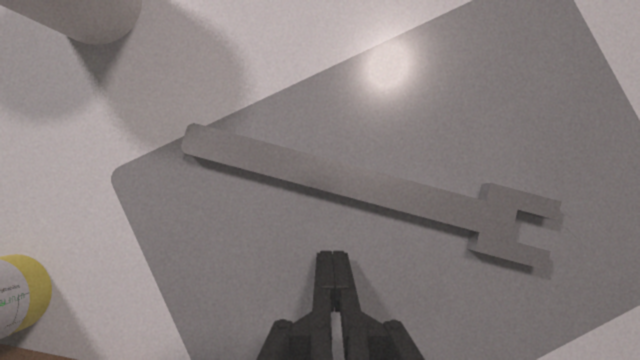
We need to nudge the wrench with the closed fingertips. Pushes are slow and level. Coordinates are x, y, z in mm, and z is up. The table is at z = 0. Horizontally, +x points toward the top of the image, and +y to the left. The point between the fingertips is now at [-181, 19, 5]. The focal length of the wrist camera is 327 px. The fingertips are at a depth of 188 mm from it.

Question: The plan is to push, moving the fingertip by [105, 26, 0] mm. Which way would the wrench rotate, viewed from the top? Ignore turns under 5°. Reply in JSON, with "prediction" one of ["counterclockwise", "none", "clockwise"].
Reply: {"prediction": "clockwise"}
